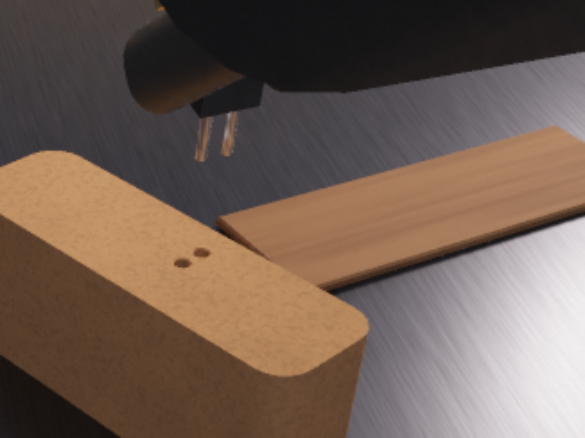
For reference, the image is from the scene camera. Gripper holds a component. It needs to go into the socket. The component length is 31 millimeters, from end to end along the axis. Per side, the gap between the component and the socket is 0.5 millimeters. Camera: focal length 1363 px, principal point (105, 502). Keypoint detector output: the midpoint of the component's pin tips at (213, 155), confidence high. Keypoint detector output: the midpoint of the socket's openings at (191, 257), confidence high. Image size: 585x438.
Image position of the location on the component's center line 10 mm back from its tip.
(221, 106)
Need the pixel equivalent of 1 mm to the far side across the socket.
3.0
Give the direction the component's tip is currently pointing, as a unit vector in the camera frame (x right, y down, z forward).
[-0.07, 0.62, 0.78]
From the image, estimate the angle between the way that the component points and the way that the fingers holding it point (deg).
45
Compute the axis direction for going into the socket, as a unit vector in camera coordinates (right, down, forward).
[-0.04, 0.74, 0.68]
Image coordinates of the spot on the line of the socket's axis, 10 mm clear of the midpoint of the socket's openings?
(196, 208)
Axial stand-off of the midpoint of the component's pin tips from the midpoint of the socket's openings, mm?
19 mm
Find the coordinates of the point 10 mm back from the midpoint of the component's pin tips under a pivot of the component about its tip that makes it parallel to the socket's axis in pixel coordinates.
(219, 101)
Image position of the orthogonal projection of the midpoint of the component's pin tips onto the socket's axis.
(200, 164)
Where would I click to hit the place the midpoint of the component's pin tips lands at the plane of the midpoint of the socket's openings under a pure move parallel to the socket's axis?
(204, 248)
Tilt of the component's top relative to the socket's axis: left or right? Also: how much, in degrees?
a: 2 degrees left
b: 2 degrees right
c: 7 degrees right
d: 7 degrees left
b
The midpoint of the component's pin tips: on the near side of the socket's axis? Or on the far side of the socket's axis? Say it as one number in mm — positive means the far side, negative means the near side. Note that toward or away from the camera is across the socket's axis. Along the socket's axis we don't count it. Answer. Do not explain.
3
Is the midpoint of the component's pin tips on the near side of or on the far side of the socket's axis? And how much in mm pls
3 mm to the far side
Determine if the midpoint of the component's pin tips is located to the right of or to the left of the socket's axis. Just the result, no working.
right
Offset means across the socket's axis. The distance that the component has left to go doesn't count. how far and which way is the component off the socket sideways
2 mm right
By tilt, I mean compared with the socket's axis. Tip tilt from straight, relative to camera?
9° away from the camera.
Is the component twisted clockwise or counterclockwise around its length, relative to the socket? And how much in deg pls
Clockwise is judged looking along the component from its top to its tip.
21 degrees clockwise
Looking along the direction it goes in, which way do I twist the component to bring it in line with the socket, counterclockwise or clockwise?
Twist it 21° counterclockwise.
